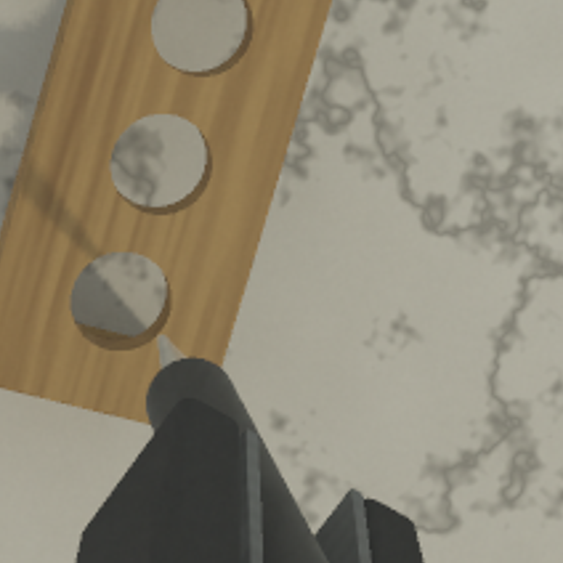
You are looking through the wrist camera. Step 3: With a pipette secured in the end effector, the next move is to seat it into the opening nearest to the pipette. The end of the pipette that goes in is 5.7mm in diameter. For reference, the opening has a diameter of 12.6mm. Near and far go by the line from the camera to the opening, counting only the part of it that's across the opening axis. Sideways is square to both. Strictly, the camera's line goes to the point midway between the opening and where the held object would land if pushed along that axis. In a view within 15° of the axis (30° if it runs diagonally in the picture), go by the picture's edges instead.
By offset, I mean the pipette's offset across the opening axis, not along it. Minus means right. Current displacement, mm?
-2.6 mm
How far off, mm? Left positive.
-2.6 mm
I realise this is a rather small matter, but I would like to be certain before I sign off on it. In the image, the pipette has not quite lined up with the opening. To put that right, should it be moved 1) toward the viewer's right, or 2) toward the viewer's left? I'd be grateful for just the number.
2
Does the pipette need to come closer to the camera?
Yes.
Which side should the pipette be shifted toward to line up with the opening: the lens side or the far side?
the lens side
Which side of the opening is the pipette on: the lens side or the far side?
the far side
